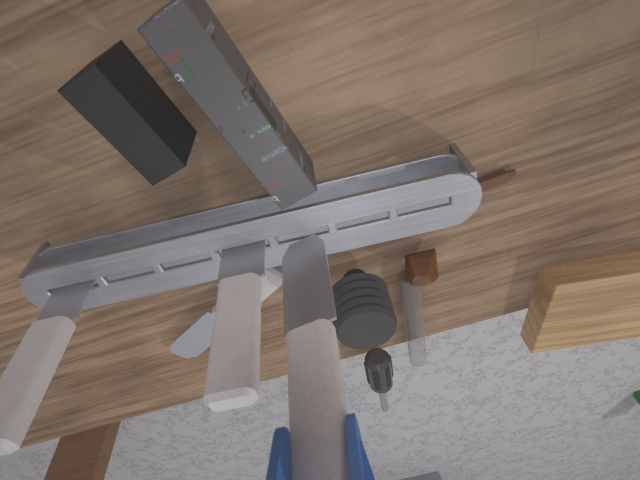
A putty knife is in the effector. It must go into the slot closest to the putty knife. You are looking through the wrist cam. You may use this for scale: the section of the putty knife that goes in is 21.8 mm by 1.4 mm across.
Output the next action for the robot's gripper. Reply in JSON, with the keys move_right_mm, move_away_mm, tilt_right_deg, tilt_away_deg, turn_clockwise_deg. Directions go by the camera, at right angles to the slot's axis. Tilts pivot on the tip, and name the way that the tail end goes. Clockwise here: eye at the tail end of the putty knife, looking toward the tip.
{"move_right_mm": 0.3, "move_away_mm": -0.2, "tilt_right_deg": 0, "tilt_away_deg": 0, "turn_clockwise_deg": 14}
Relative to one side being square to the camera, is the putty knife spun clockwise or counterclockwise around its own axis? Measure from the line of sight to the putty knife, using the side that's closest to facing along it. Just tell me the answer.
Counterclockwise
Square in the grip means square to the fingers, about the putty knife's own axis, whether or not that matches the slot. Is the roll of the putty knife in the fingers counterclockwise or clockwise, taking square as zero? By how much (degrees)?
Counterclockwise, 14°
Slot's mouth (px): (302,236)
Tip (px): (302,239)
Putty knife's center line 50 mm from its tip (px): (309,323)
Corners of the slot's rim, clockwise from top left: (275,238), (327,226), (329,233), (278,245)
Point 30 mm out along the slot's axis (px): (306,280)
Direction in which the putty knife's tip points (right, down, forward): [-0.09, -0.64, 0.76]
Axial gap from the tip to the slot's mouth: 2.6 mm
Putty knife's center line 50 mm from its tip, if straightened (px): (309,323)
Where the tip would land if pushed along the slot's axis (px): (301,236)
